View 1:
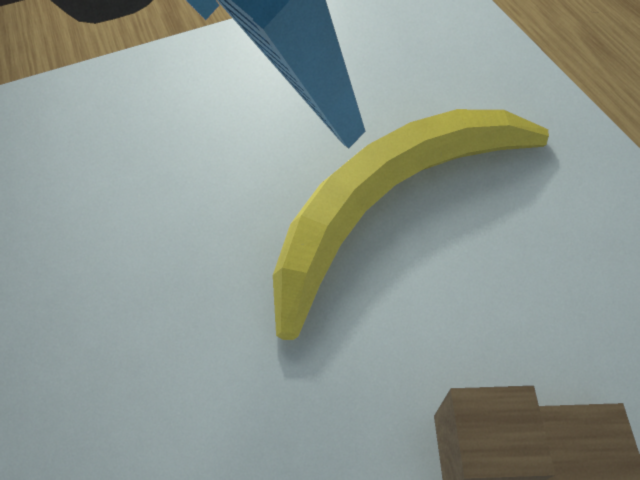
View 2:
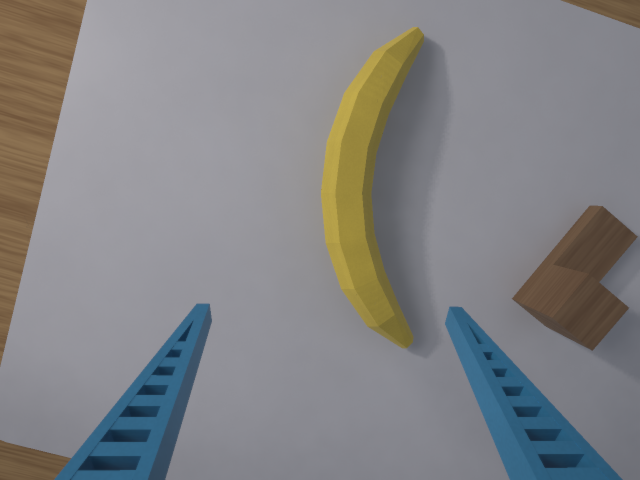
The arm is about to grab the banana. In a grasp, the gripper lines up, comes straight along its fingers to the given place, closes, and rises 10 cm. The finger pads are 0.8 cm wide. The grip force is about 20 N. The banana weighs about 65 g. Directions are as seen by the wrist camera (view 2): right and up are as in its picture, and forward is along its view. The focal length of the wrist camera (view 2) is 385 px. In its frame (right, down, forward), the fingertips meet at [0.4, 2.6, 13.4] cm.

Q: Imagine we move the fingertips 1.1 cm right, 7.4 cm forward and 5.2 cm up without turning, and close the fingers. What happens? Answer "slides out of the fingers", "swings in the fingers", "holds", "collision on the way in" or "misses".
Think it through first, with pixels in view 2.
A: Open fingertips: [270, 188] and [421, 192]
Their height above the table: 1.2 cm
Way in: clear.
The fingers overlap it by 1.5 cm from their tips.
Width at the pads: 2.7 cm
Once gripped, the pads press on it head-on.
Weight: about 65 g
Center of mass: [363, 193]
The pads can hold that.
Answer: holds
